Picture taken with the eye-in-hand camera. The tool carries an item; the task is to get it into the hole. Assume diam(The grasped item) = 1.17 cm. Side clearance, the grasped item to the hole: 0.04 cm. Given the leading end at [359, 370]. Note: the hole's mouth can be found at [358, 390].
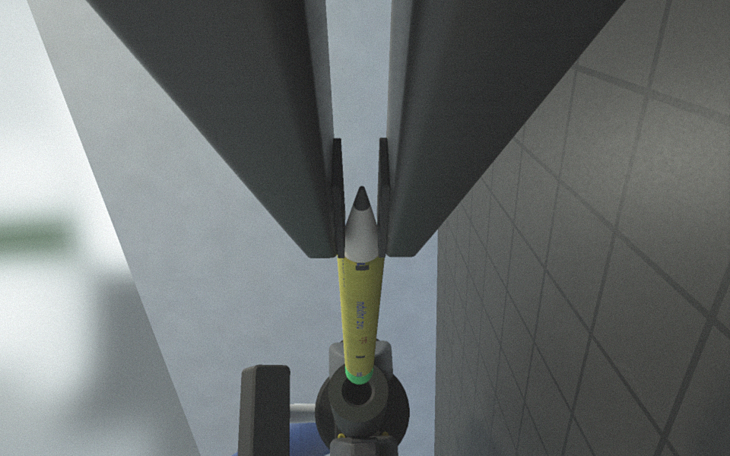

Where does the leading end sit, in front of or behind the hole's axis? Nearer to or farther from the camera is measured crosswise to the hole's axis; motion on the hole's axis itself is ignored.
behind

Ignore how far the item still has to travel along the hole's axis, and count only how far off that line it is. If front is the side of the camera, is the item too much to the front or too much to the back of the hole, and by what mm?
Too much to the back, 2.9 mm.

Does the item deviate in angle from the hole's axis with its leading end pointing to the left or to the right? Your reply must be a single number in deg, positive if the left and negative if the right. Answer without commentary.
+1

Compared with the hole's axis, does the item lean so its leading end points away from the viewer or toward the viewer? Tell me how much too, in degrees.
1° away
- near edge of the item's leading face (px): [359, 382]
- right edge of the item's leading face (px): [370, 370]
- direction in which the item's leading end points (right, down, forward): [-0.01, 0.55, 0.84]
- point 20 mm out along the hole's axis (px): [357, 377]

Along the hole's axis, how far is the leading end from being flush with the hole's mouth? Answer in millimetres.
Hard to tell when looking along the axis: roughly 0 to 23 mm. A look from the side would help.
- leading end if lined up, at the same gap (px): [357, 377]
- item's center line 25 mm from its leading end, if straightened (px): [358, 350]
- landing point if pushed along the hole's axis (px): [359, 383]
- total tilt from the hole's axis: 1°
